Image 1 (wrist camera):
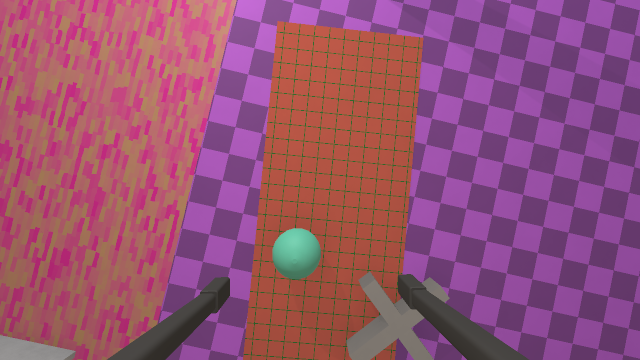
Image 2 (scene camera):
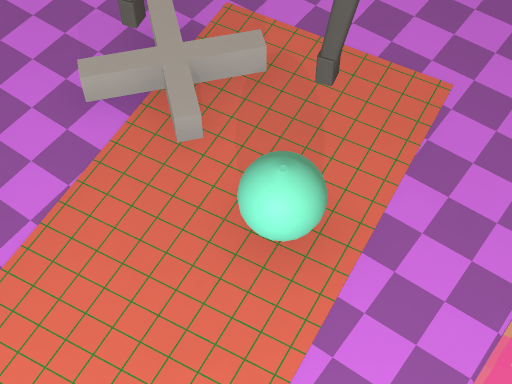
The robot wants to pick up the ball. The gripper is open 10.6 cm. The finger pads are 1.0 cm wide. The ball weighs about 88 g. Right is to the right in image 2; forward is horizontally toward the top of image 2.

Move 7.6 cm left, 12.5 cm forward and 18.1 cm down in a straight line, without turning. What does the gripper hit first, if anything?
The cross-shaped solid steel piece
